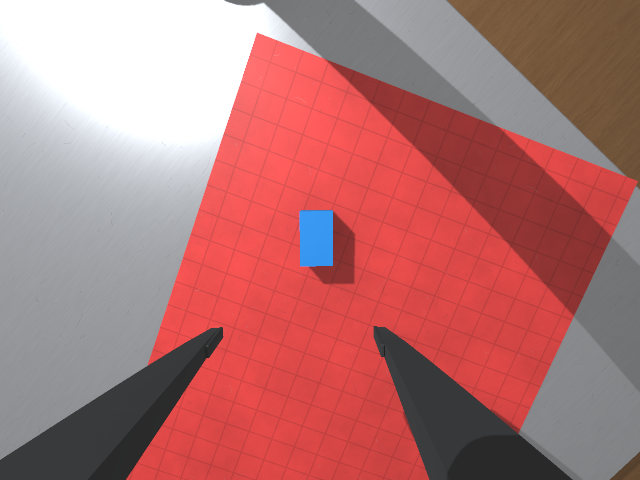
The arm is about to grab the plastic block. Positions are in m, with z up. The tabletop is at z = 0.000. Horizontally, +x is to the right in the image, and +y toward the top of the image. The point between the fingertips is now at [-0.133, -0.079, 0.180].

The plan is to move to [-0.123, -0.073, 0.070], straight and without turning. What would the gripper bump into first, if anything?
Nothing
